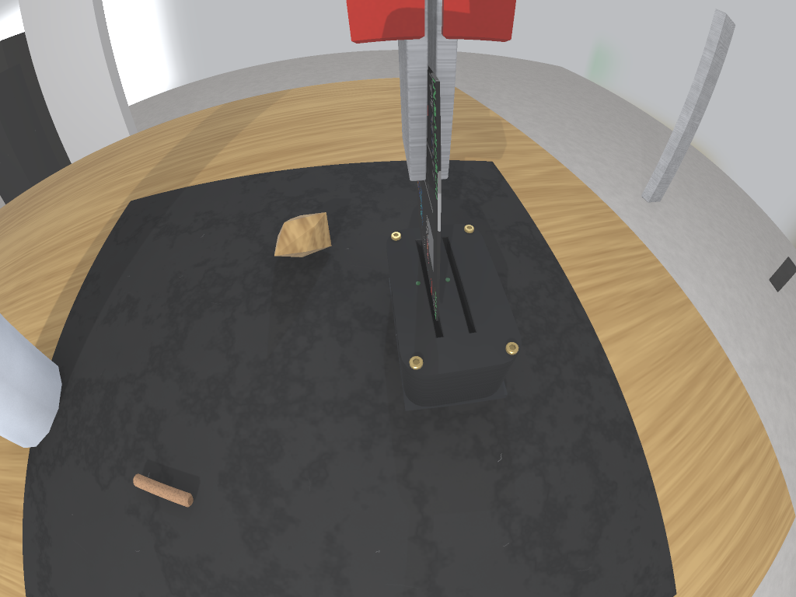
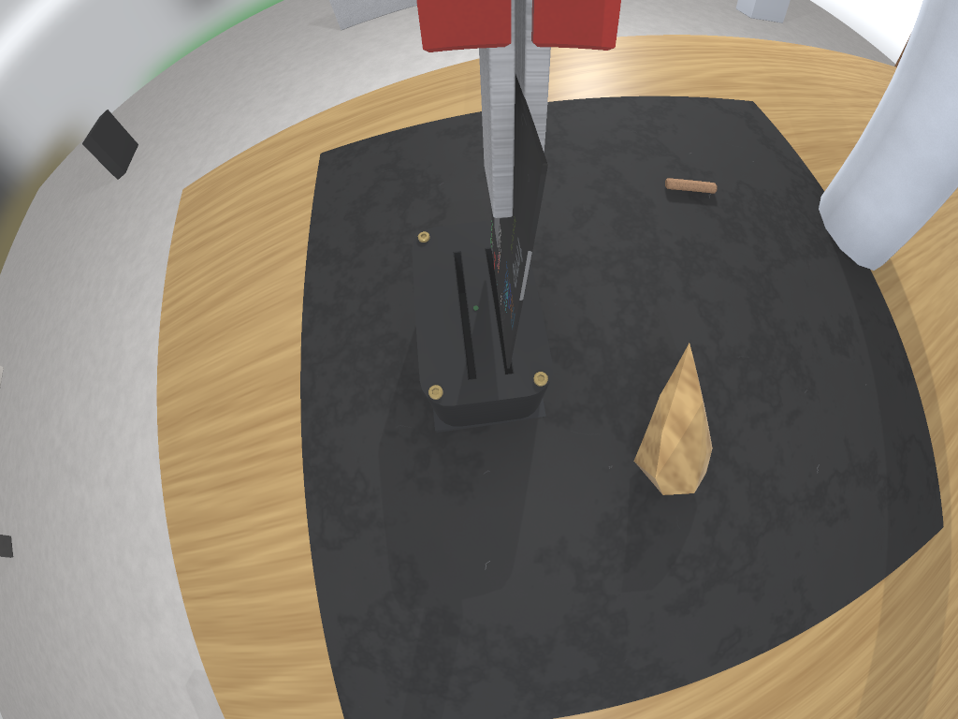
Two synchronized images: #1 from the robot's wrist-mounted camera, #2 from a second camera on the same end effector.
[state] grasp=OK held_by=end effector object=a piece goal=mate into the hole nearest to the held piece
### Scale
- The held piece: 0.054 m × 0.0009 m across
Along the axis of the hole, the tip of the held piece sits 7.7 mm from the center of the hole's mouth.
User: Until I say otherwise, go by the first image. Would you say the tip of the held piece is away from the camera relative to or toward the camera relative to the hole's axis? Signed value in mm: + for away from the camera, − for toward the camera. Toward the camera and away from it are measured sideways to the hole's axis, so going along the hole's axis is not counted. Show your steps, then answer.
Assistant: The first image: tip at [427, 267], hole at [428, 282]
The second image: tip at [499, 299], hole at [498, 305]
Let g be the gap along the axis, d the offset away from the first image's camera, and s the offset to the right in the first image
s ≈ -0.4 mm
In the first image it looks 6.3 mm out along the axis: 0.64 g + 0.77 d = 6.3
In the second image it looks 2.2 mm out along the axis: 0.48 g - 0.88 d + 0.02 s = 2.2
Solving: g = 7.8 mm, d = 1.7 mm
So: 1.7
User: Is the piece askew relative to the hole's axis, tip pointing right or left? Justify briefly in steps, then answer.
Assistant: Tip at [427, 267]
30 mm back along its center line: [426, 212]
If it were straight, that would be at [428, 211]
The difference has a component of 2.3 px left
At about 2.79 px/mm, that's 2.3 / 2.79 = 0.8 mm
Its back end leans asin(0.8 / 30) = 2° that way, so its tip points right
So: right
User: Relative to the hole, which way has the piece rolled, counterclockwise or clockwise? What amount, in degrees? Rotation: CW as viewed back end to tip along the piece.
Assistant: 2 degrees clockwise
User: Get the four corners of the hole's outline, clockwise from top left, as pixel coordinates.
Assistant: [415, 239], [421, 239], [443, 336], [436, 337]
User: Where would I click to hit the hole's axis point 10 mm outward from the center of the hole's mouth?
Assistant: [428, 266]
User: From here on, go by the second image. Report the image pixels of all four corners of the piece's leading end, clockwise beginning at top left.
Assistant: [491, 245], [493, 245], [509, 364], [506, 364]
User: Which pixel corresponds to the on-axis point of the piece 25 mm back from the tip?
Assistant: [503, 259]
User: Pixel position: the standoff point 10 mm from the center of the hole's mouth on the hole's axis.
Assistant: [498, 292]
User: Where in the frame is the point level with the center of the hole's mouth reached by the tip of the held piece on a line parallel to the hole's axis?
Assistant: [499, 309]
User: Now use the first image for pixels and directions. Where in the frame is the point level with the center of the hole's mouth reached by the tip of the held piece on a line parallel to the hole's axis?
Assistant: [427, 279]
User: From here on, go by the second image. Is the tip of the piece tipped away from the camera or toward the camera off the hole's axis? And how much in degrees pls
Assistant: 1 degree toward
